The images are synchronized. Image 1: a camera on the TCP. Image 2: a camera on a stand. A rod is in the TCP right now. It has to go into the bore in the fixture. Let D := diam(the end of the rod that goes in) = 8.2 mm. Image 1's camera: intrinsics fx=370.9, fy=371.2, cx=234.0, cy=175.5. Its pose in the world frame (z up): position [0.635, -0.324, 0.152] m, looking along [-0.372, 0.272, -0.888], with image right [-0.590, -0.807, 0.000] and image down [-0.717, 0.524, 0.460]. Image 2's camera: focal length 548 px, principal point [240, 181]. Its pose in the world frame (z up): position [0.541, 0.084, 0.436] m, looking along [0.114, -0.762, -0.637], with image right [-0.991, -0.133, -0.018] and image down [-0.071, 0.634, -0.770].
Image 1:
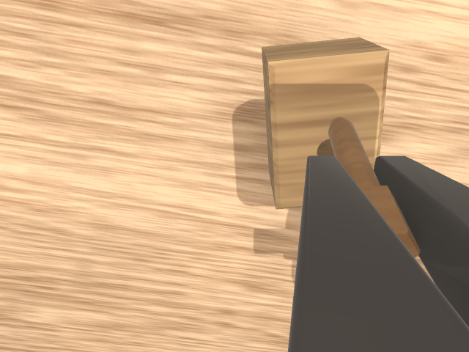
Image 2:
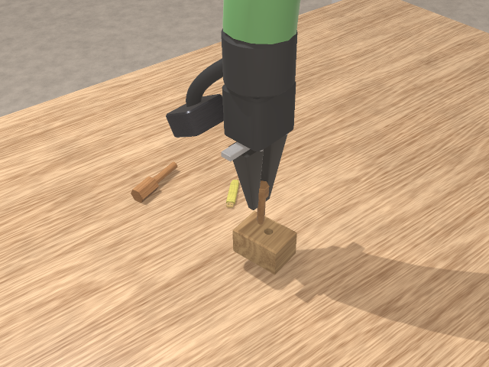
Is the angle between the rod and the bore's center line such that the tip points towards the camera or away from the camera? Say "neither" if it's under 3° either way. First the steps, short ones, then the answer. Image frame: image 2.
If it were straight, the rod would be seen about 46° from end-on
It's seen about 39° from end-on
Its tail end leans 46 - 39 = 7° towards the camera, so its tip points away from the camera
Answer: Away
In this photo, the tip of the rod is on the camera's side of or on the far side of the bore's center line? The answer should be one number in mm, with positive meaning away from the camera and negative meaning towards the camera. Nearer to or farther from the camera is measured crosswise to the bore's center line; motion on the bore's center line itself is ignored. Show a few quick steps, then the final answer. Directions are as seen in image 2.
Image 2: tip at [260, 222], bore at [268, 231]
Image 1: tip at [338, 125], bore at [330, 151]
Let g be the gap along the axis, d the offset away from image 2's camera, and s the offset to the right in image 2
s ≈ -8.4 mm
In image 2 it looks 9.1 mm out along the axis: 0.71 g + 0.7 d + 0.01 s = 9.1
In image 1 it looks 6.4 mm across the axis (right is positive): 0.99 d + 0.15 s = 6.4
Solving: g = 5.3 mm, d = 7.7 mm
Answer: +7.7
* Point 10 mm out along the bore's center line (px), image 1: [337, 163]
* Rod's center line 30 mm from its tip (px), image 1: [357, 176]
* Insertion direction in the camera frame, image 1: [0.00, -0.46, 0.89]
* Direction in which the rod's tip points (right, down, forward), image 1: [0.07, -0.55, 0.83]
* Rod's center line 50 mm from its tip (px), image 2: [262, 190]
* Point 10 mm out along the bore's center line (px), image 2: [268, 224]
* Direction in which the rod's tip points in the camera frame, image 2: [-0.01, 0.68, 0.73]
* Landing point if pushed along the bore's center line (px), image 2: [260, 226]
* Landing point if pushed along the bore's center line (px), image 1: [335, 119]
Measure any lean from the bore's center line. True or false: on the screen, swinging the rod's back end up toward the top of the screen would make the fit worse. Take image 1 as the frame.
False
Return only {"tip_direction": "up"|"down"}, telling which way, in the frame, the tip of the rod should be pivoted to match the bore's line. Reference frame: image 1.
{"tip_direction": "down"}
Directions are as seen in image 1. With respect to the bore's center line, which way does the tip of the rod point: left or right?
Right
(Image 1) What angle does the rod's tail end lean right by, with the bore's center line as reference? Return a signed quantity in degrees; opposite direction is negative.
-4
